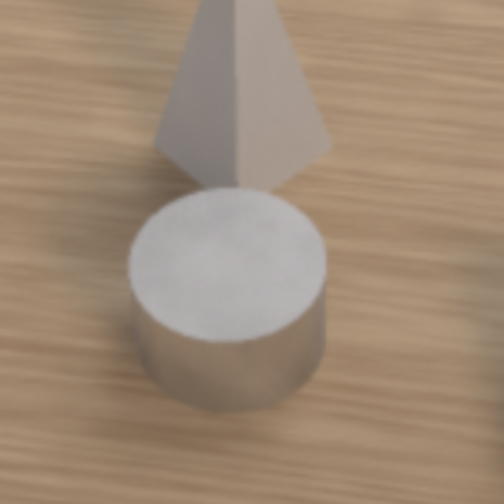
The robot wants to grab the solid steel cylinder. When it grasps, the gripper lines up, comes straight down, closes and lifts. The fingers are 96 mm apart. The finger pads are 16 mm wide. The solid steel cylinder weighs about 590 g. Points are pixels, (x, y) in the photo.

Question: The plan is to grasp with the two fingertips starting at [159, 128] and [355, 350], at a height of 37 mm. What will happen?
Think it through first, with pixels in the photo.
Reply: Way in: clear.
Between the pads: nothing. They close 4 mm short of it.
Answer: The fingers miss it, and close on air.
